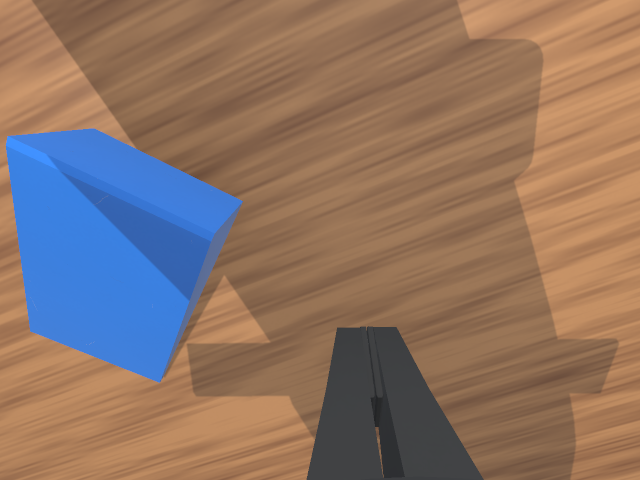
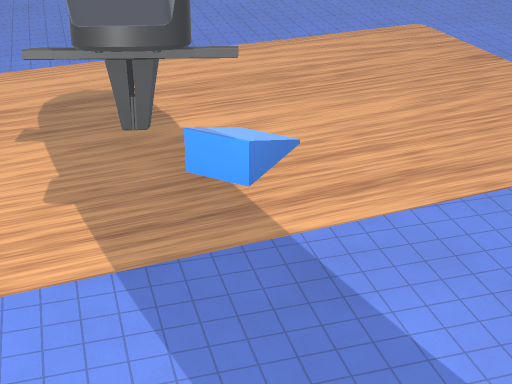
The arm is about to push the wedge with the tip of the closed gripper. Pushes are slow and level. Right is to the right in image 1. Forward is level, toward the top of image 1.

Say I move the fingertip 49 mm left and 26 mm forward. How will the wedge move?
It slides, and turns counterclockwise by about 15° (seen from above).

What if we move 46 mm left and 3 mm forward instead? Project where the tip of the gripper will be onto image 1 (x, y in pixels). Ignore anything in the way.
(200, 331)

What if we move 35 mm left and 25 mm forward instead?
(232, 257)
